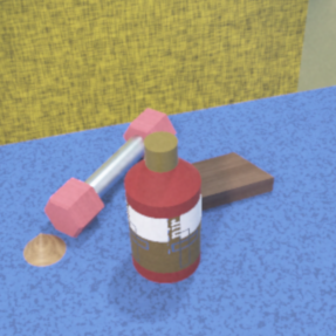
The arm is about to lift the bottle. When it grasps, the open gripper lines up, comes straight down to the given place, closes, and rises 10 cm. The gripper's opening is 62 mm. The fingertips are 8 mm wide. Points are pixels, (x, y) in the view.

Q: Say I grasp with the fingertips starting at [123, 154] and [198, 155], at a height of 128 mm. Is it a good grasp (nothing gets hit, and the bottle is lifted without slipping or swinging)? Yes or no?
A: Yes
